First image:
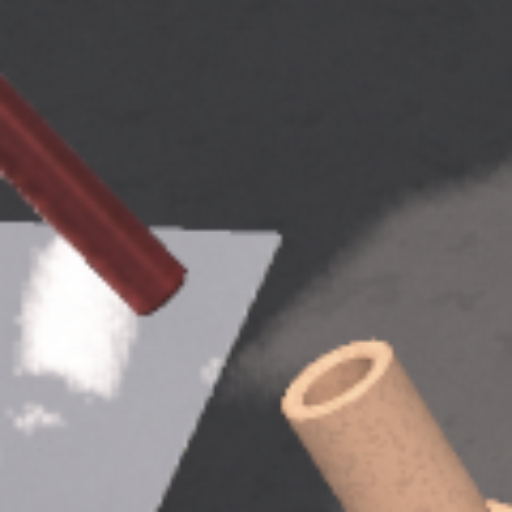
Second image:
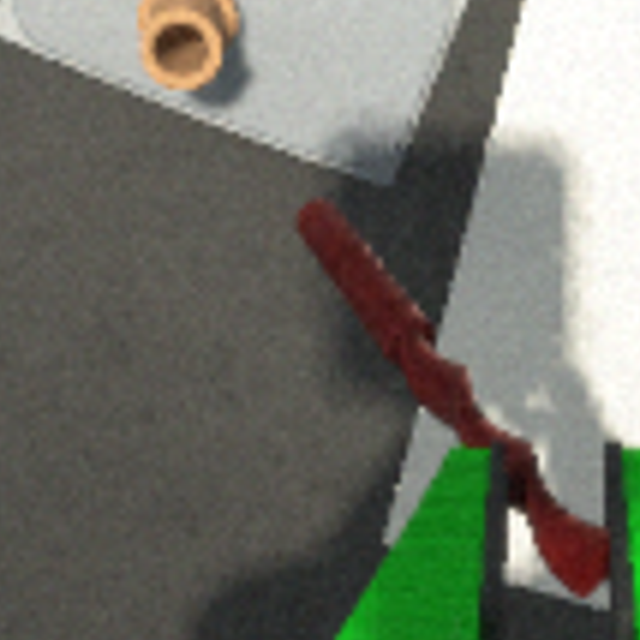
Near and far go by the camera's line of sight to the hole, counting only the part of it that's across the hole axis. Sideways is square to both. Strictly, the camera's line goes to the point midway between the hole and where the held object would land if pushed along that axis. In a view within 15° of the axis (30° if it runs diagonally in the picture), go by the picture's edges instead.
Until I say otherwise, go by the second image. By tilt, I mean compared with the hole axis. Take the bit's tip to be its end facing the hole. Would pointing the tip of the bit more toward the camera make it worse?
Yes
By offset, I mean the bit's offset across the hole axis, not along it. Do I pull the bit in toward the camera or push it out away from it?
Pull it in toward the camera, 26 mm.
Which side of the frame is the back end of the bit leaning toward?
Right
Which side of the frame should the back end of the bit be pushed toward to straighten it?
Left
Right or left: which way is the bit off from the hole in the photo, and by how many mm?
Right, 20 mm
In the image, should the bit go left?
Yes
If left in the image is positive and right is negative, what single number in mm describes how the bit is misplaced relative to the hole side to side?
-20 mm
